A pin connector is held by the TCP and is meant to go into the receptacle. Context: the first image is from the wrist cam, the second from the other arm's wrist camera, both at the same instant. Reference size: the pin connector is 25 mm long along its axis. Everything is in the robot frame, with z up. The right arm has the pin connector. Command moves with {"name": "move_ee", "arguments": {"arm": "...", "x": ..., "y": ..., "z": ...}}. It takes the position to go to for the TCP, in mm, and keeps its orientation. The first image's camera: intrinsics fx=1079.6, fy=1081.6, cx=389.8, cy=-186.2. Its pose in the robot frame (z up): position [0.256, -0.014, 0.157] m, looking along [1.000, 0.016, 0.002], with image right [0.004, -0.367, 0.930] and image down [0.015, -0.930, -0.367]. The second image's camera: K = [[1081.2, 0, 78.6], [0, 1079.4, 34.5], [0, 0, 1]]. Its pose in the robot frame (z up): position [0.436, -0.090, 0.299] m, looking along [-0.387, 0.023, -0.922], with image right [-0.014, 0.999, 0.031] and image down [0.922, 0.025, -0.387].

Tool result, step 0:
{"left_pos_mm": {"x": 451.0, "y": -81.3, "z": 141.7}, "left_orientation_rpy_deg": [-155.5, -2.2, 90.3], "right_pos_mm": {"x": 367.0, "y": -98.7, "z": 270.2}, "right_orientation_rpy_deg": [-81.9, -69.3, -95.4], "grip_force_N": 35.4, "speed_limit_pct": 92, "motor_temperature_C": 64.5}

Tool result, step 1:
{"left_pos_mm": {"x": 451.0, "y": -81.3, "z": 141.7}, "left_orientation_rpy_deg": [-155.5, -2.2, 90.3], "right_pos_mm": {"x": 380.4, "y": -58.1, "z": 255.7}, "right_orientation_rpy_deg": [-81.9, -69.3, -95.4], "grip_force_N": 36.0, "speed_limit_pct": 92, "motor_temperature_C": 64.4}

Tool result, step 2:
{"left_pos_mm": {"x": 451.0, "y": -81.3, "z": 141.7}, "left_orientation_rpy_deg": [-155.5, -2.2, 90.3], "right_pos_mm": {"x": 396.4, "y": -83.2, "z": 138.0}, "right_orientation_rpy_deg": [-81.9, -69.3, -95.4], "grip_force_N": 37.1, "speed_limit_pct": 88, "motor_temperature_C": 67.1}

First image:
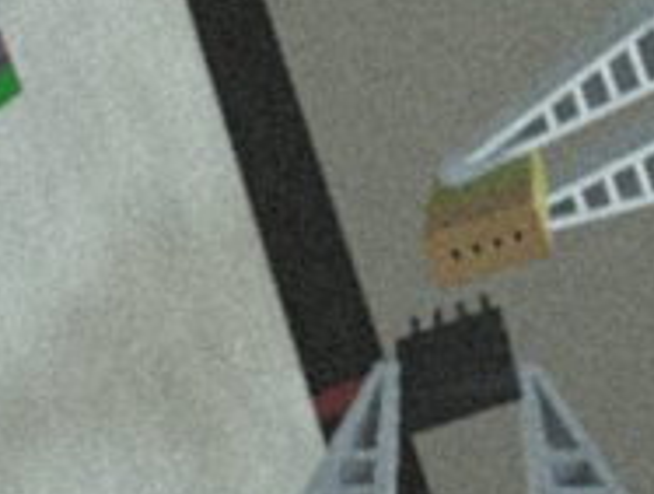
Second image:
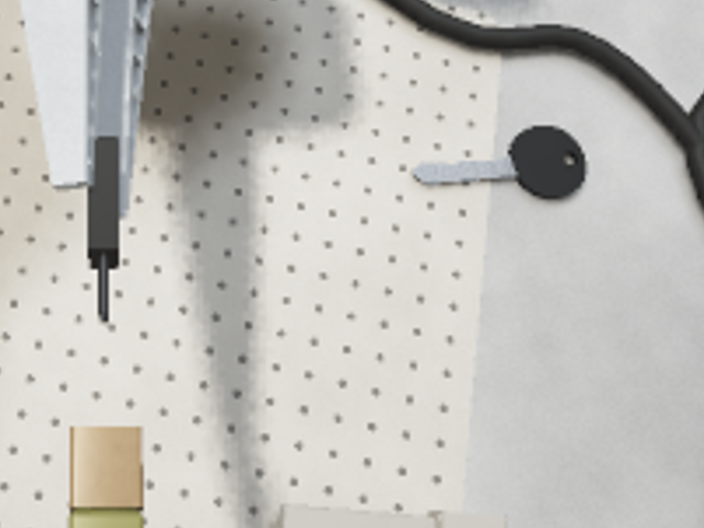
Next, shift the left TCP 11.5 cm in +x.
{"name": "move_ee", "arguments": {"arm": "left", "x": 566.0, "y": -81.3, "z": 141.7}}
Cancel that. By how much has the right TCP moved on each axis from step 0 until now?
{"x": 29.4, "y": 15.5, "z": -132.2}
